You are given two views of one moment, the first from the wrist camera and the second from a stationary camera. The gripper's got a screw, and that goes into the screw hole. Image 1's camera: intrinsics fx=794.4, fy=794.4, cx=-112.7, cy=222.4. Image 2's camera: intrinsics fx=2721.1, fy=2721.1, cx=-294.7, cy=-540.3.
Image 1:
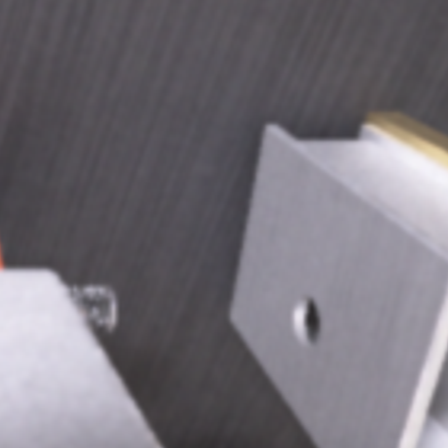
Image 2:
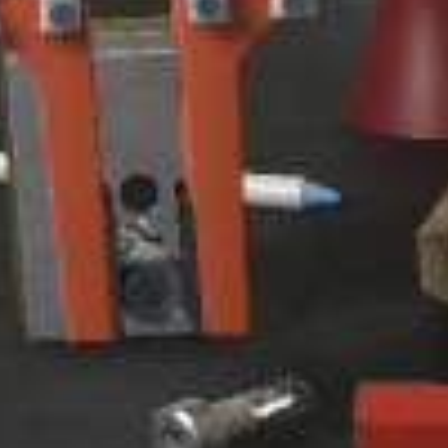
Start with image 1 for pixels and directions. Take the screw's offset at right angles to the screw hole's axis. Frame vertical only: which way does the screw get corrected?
Toward the bottom
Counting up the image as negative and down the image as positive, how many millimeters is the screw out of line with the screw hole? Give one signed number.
-1.5 mm
